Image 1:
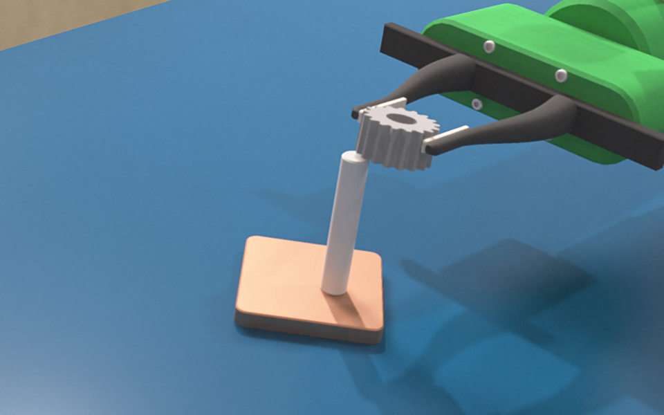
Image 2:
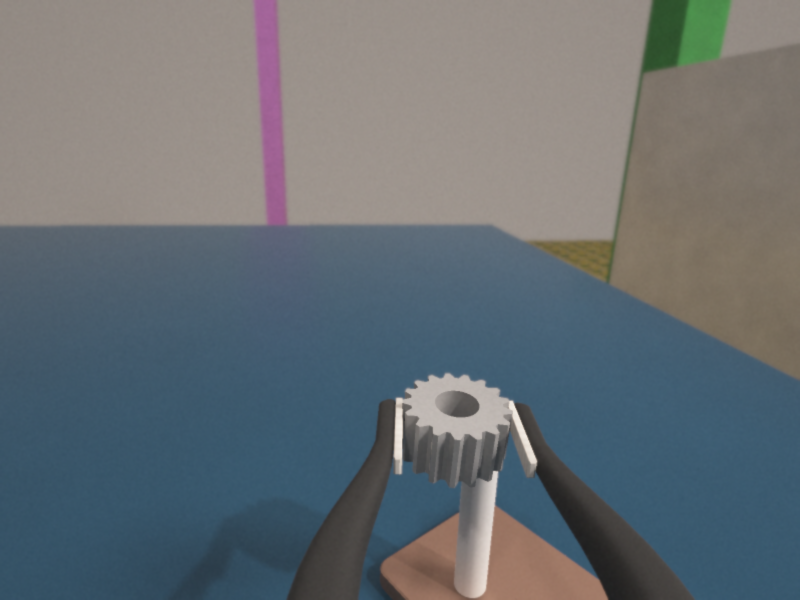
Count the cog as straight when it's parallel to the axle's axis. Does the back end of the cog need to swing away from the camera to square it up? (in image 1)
No

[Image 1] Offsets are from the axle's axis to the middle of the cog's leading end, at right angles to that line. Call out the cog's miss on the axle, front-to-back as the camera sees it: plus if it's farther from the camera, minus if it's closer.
+1.4 mm

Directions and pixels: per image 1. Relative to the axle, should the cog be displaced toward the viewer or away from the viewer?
Toward the viewer

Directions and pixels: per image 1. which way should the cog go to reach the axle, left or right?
left

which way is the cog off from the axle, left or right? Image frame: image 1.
right

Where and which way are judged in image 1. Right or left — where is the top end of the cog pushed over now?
It is pushed over to the right.

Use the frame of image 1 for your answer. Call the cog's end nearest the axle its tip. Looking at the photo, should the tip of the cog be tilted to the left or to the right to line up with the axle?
To the right.
